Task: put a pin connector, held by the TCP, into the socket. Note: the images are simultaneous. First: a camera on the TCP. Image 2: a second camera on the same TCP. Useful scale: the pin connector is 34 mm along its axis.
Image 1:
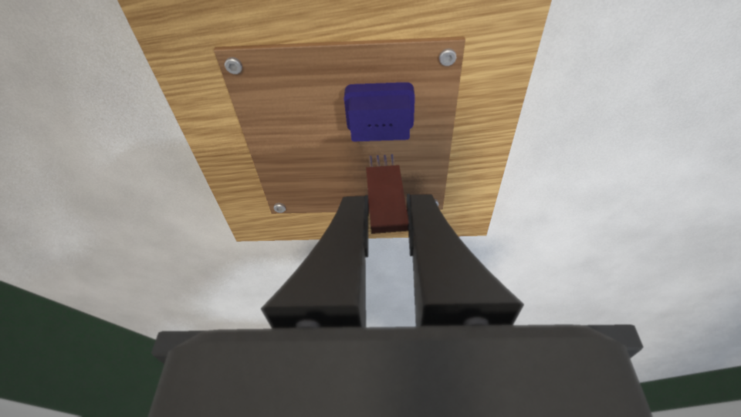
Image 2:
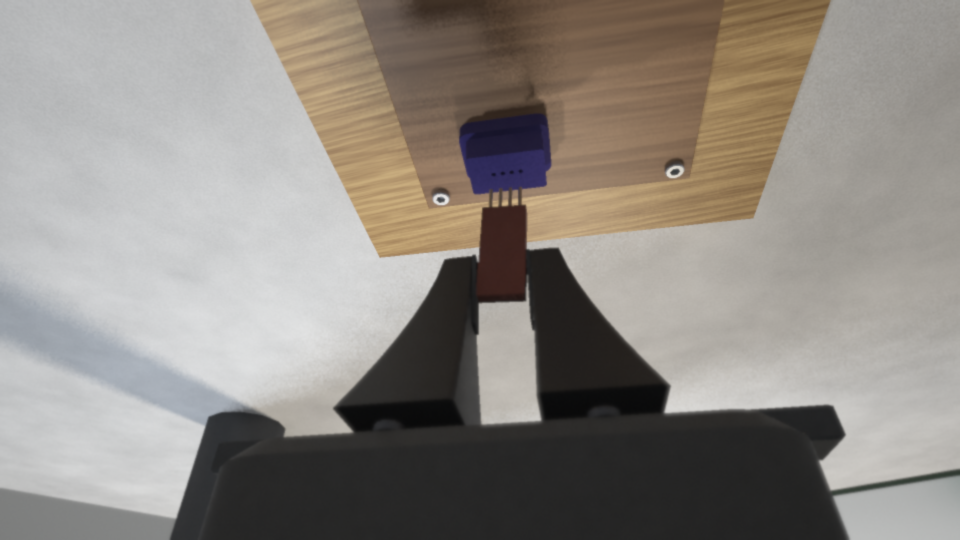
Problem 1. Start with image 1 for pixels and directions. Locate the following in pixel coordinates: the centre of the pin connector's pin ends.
(381, 156)
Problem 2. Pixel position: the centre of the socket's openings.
(380, 125)
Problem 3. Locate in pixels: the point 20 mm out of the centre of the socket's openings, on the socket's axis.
(380, 164)
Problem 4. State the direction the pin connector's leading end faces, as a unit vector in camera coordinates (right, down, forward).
[-0.06, -0.72, 0.69]
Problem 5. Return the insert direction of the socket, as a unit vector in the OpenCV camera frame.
[0.01, -0.76, 0.65]
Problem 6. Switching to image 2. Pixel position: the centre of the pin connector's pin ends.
(505, 189)
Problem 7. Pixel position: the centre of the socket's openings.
(507, 173)
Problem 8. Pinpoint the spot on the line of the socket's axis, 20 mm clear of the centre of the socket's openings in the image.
(509, 226)
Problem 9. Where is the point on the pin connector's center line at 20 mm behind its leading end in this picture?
(503, 250)
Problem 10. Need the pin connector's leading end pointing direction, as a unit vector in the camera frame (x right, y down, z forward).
[0.06, -0.83, 0.56]
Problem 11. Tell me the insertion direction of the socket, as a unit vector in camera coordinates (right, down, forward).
[0.00, -0.80, 0.61]
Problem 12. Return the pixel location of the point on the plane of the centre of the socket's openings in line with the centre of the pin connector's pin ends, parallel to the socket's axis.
(504, 160)
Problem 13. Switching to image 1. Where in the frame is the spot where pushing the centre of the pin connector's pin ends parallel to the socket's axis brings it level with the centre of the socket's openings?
(380, 135)
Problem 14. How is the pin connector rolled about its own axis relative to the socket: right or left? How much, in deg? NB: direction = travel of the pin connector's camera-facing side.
0°
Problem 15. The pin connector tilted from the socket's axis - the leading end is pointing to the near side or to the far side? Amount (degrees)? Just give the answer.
3° to the far side
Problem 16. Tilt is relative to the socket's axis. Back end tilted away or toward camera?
toward
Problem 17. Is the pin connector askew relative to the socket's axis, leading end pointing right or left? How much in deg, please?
4° left
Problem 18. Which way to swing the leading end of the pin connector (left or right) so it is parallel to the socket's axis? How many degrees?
4° right
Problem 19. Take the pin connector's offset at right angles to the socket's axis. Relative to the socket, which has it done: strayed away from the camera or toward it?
away
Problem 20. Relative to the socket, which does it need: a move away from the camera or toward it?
toward
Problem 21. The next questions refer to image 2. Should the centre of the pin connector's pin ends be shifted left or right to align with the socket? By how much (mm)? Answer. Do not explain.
0.6 mm right
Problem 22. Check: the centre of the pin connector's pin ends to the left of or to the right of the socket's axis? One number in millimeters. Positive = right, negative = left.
-0.6
